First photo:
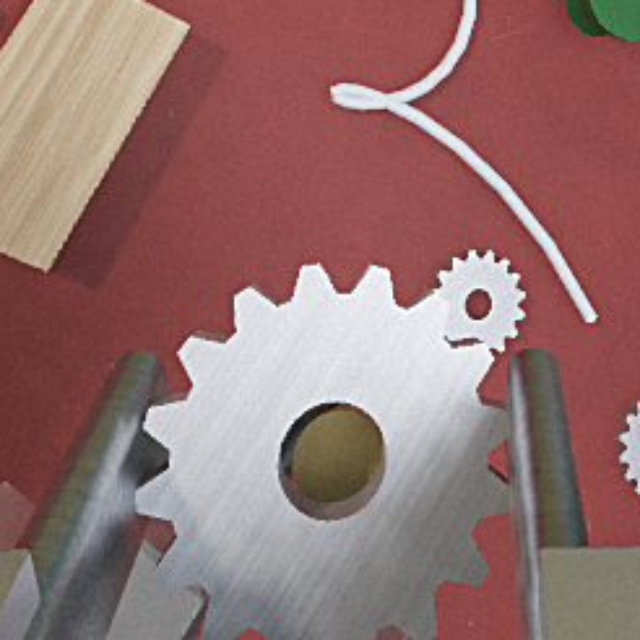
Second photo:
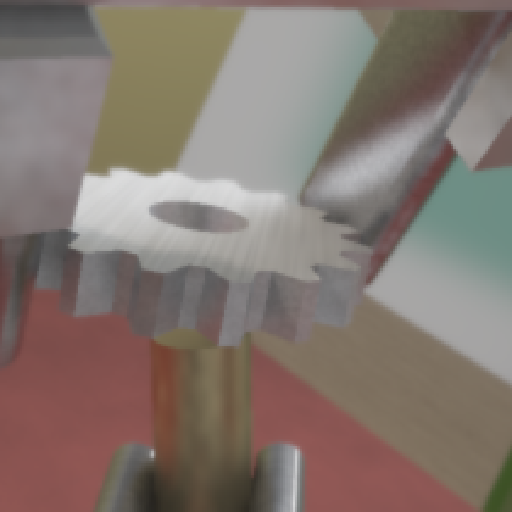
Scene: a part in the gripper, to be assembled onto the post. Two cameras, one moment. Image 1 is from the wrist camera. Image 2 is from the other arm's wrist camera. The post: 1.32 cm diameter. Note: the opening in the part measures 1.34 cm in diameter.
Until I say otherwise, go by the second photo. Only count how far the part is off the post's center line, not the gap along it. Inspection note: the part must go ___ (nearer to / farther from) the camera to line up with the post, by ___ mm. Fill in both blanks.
Nearer to, 2.7 mm

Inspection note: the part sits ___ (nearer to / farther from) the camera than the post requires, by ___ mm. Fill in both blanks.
Farther from, 2.7 mm

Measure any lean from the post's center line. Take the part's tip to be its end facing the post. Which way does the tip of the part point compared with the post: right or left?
Left

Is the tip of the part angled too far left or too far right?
Too far left
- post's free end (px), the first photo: [339, 462]
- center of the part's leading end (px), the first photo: [332, 445]
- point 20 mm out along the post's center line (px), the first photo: [317, 487]
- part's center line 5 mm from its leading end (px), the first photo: [332, 455]
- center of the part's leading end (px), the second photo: [190, 267]
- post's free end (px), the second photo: [200, 328]
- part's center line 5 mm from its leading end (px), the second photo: [196, 231]
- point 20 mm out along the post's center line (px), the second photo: [198, 179]
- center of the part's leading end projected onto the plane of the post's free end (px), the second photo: [191, 321]
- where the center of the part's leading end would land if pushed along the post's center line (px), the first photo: [339, 438]
